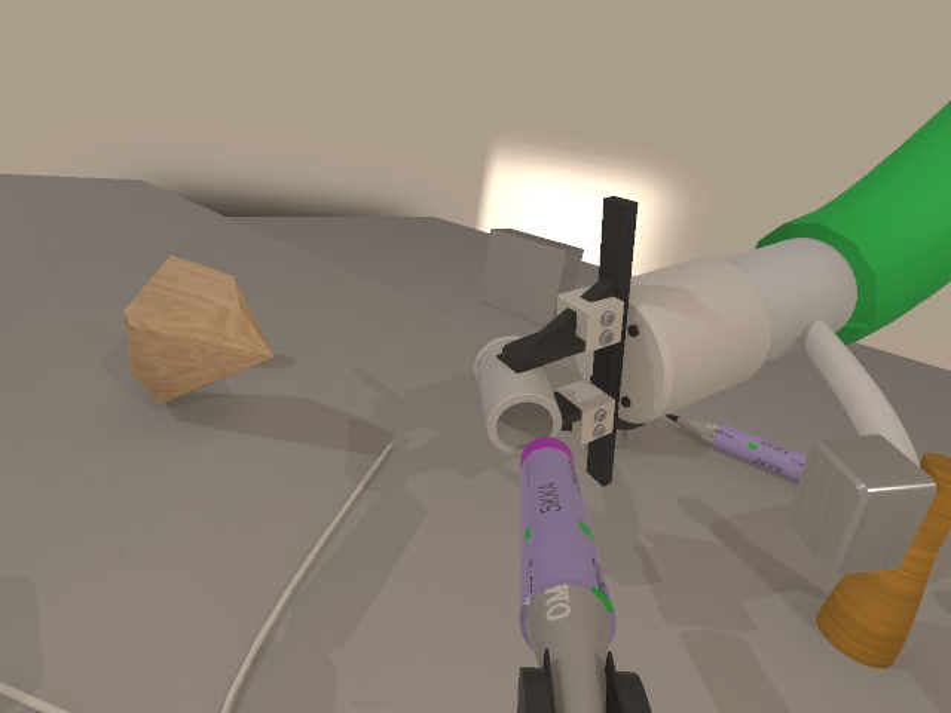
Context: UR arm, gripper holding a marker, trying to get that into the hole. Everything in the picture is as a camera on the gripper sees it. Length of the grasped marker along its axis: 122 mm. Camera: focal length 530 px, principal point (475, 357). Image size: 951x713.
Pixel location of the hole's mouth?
(524, 426)
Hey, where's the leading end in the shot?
(546, 461)
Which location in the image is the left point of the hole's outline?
(496, 433)
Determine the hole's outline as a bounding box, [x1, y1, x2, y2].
[496, 402, 553, 449]
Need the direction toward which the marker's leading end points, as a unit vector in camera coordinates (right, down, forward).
[0.08, -0.17, 0.98]
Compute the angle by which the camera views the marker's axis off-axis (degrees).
21 degrees
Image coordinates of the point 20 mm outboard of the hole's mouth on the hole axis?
(534, 463)
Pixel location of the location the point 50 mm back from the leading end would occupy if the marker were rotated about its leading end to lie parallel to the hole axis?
(582, 580)
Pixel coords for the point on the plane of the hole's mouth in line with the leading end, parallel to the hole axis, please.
(543, 451)
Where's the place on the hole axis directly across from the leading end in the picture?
(527, 436)
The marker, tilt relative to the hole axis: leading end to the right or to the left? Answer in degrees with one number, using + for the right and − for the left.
4
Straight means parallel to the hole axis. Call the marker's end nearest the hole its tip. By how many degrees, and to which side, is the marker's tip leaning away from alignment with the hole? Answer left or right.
4 degrees, right
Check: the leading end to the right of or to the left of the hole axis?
right
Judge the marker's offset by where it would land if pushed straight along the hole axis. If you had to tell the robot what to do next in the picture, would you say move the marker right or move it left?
I'd say move it left.
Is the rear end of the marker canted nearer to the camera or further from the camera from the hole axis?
nearer
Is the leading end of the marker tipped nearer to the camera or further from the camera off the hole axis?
further
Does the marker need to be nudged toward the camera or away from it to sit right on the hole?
Toward it
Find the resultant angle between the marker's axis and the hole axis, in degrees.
20 degrees
